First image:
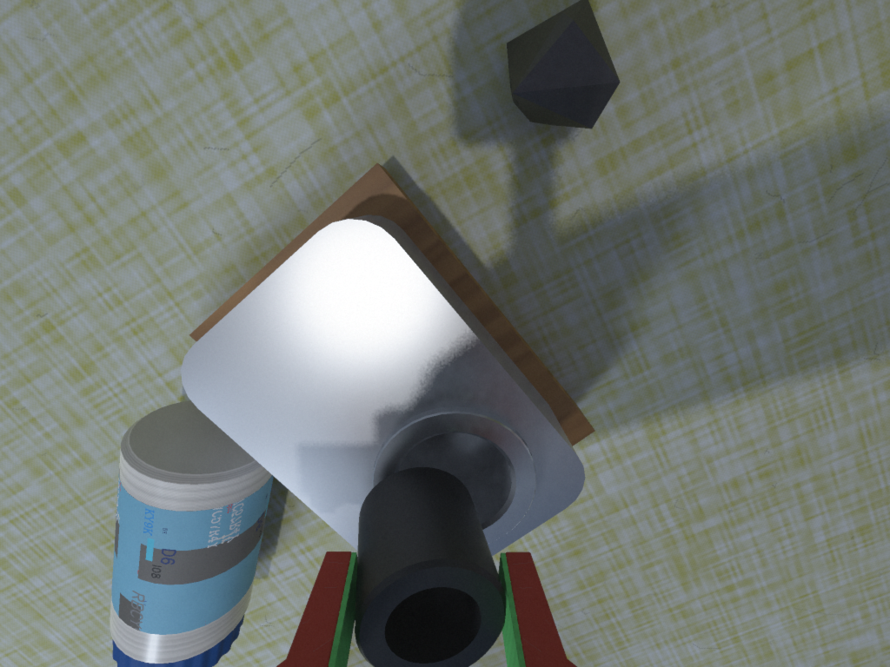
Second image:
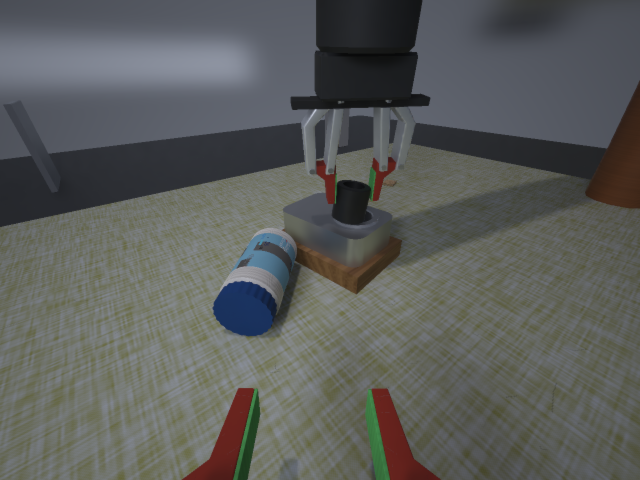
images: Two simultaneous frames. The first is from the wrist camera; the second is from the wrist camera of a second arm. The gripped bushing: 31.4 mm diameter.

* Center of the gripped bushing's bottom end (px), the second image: (347, 216)
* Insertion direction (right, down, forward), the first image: [-0.01, -0.29, 0.96]
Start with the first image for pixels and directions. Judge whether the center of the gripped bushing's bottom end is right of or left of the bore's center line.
Left
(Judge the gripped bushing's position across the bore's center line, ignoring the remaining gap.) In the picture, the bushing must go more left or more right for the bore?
More right
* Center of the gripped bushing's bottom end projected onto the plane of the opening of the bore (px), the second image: (347, 219)
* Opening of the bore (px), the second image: (355, 214)
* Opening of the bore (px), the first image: (454, 485)
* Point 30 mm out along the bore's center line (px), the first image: (461, 583)
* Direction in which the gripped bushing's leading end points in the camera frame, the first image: [-0.16, -0.27, 0.95]
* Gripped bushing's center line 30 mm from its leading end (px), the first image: (433, 621)
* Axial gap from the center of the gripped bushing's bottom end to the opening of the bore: 2 mm
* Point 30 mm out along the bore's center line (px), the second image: (357, 185)
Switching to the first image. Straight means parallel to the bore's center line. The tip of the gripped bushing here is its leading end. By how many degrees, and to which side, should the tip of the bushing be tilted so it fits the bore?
8.4° to the right
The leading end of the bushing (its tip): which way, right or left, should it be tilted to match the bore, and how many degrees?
Right, 8.4°
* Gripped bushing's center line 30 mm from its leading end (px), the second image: (353, 186)
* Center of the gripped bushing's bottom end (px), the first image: (417, 517)
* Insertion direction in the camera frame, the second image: [0.01, 0.85, 0.52]
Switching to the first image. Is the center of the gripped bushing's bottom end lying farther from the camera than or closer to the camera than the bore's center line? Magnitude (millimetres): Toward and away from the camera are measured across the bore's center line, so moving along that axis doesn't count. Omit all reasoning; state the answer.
Farther, 8 mm
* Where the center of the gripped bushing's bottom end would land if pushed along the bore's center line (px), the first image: (417, 510)
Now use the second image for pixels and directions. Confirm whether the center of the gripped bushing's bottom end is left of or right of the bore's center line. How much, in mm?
Left, 8 mm
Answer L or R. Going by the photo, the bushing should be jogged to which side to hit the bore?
R
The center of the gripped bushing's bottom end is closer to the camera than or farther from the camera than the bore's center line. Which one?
Closer
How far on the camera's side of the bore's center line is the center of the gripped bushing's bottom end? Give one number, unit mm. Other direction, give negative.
11
